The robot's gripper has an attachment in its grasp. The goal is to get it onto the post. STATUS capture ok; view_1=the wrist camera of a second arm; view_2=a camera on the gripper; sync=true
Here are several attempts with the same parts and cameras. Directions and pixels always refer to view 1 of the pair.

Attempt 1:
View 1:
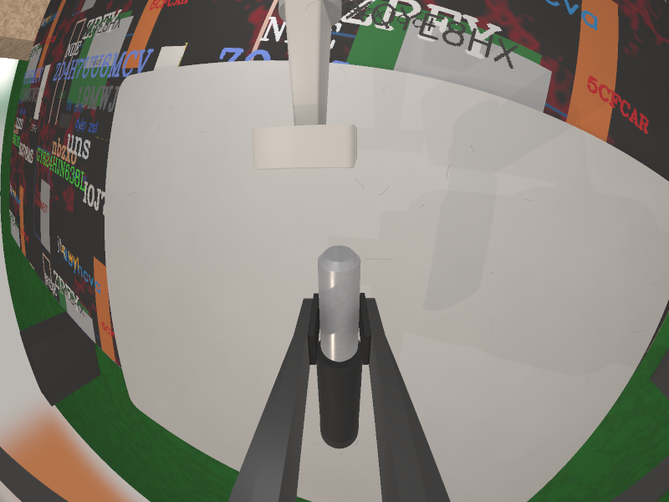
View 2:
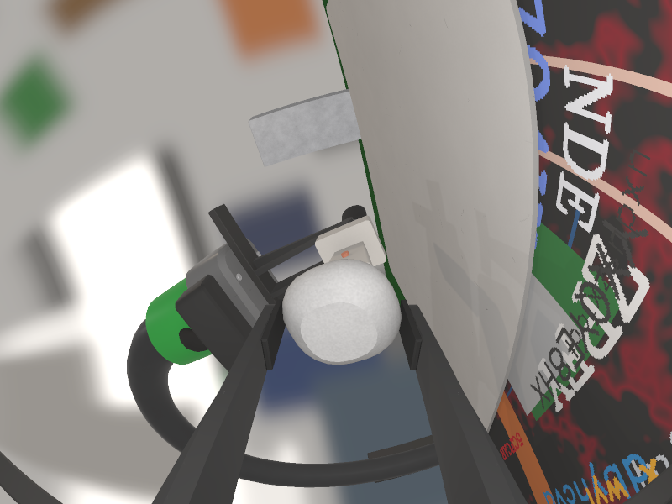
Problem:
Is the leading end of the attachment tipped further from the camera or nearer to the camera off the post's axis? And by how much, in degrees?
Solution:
4° further
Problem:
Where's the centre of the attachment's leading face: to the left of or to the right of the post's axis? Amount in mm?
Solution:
7 mm left
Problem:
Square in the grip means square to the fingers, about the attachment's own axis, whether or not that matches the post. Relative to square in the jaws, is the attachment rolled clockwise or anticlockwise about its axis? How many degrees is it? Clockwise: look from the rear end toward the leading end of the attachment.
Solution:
25° anticlockwise
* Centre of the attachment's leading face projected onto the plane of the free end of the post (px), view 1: (314, 253)

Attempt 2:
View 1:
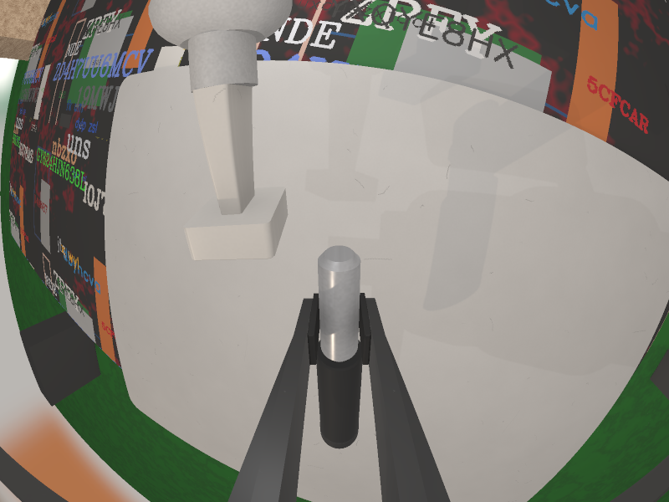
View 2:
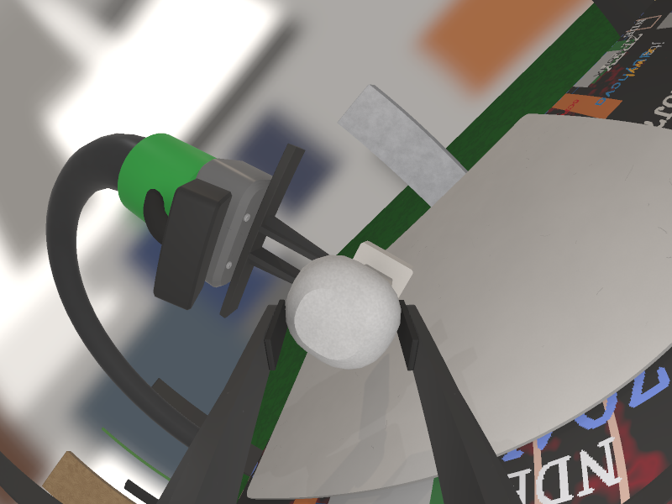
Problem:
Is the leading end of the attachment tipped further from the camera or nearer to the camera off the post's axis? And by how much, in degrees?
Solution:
11° further
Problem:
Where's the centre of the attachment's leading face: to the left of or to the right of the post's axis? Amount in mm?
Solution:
28 mm left
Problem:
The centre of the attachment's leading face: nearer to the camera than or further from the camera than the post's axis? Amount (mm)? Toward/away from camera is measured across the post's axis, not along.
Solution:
6 mm further
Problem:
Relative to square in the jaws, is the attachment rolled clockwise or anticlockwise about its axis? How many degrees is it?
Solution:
27° clockwise
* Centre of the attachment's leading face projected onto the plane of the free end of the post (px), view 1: (246, 252)

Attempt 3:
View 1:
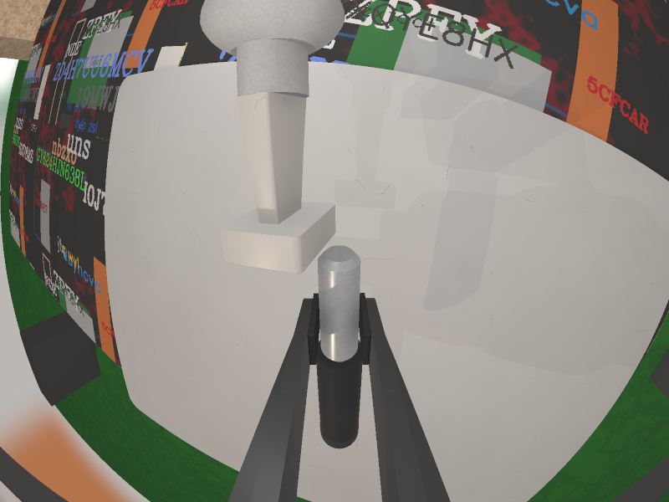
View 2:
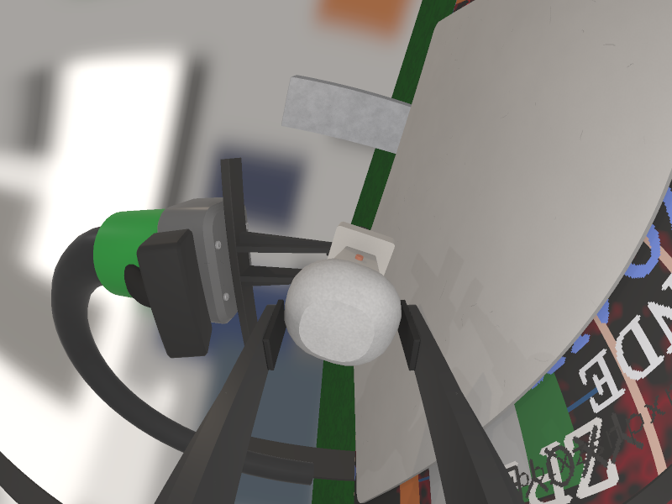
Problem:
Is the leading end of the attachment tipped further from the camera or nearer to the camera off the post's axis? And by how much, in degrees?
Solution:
6° further
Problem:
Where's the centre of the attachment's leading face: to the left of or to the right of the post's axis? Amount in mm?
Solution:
16 mm left
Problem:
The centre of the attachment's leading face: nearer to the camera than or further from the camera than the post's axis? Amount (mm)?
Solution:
3 mm further
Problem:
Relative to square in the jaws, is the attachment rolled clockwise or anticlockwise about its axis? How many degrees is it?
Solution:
16° clockwise
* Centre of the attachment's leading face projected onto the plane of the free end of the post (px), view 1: (284, 252)

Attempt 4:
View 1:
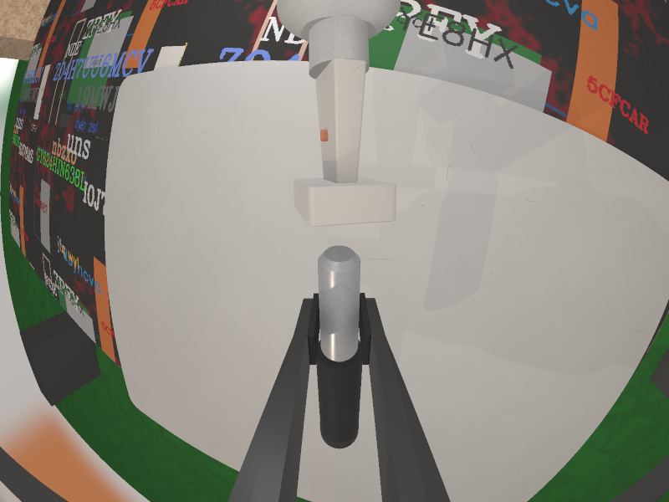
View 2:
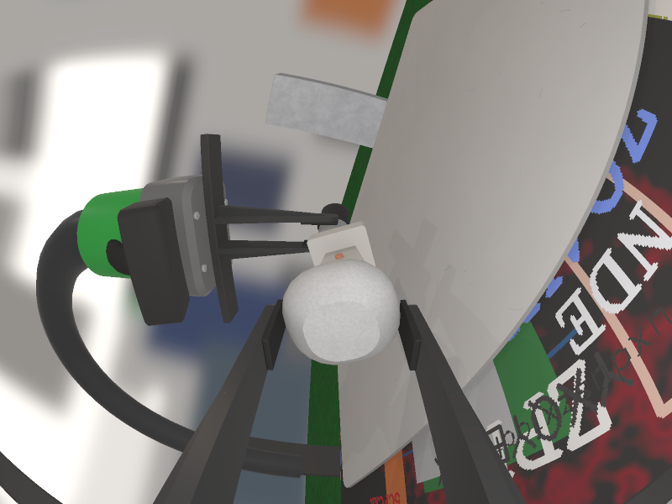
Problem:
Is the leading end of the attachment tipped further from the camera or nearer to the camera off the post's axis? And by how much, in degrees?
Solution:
0°
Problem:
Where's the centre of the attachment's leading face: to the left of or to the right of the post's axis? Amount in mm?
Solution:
0 mm
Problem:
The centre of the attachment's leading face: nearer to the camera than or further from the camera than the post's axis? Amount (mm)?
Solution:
5 mm further
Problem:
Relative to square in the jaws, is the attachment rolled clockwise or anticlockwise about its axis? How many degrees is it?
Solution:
16° anticlockwise
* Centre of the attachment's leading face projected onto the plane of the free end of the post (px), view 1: (339, 247)
